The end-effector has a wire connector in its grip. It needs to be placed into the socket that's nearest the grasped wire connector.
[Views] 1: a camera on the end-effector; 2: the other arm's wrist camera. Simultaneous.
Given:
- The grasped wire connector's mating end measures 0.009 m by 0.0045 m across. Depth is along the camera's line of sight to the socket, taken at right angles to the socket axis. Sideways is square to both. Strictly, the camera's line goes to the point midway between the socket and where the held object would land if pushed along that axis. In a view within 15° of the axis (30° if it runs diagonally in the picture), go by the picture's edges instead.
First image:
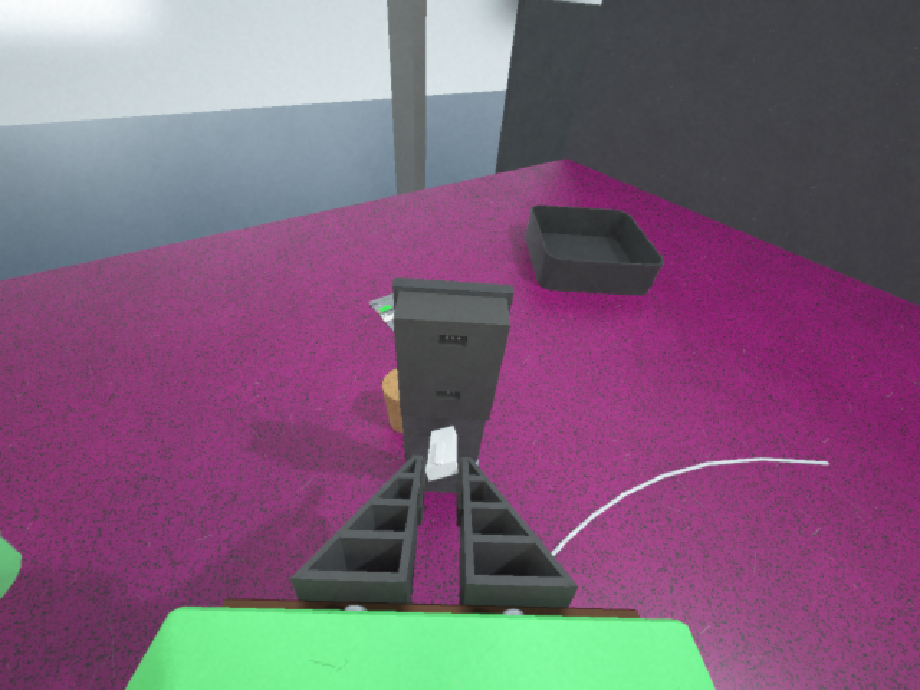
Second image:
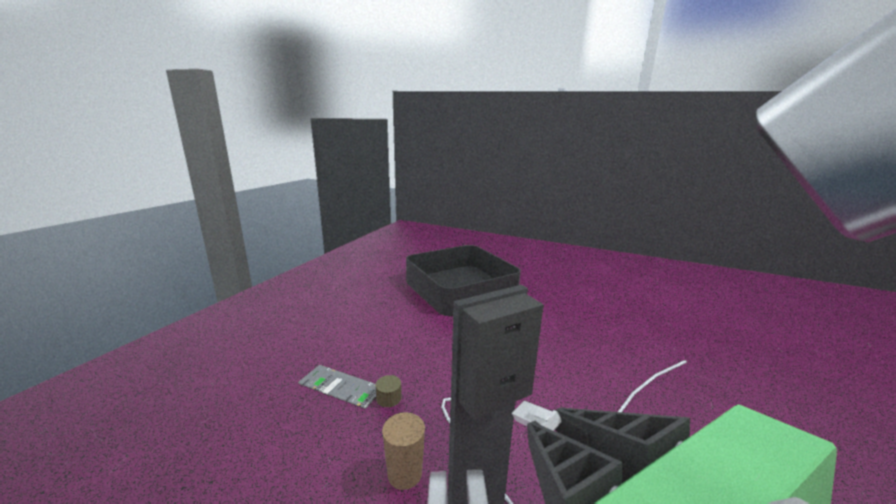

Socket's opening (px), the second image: (507, 380)
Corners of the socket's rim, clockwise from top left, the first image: (436, 390), (460, 391), (459, 399), (436, 398)
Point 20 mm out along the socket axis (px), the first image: (446, 439)
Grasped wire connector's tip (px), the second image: (519, 410)
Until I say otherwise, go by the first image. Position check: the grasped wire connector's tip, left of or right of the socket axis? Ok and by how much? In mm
1 mm left
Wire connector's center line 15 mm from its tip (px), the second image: (540, 419)
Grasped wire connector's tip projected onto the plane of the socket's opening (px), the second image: (505, 395)
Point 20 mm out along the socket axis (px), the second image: (534, 406)
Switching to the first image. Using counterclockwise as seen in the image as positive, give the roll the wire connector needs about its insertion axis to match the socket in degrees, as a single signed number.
-20.9
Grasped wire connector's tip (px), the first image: (443, 433)
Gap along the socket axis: 12 mm
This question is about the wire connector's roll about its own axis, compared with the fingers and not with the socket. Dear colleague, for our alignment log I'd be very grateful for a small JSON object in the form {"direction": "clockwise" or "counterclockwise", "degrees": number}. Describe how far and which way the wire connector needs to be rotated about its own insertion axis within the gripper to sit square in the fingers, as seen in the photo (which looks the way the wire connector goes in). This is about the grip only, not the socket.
{"direction": "clockwise", "degrees": 20.2}
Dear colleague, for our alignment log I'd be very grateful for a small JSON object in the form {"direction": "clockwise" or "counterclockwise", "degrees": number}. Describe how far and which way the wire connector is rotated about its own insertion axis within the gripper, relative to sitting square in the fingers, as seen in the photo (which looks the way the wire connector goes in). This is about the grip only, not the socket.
{"direction": "counterclockwise", "degrees": 20.2}
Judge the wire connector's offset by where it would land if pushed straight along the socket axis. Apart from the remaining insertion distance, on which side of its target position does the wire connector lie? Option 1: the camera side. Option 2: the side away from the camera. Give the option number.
2
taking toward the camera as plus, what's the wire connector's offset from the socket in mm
-9 mm
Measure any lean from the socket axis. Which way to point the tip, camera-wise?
Toward the camera.
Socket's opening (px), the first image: (448, 395)
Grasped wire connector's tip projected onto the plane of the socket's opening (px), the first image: (445, 408)
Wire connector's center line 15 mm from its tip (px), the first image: (442, 456)
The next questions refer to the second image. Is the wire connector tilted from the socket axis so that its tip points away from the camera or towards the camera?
Away
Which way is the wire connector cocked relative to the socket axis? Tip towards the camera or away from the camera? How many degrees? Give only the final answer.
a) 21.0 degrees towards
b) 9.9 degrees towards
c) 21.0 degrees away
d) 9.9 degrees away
c
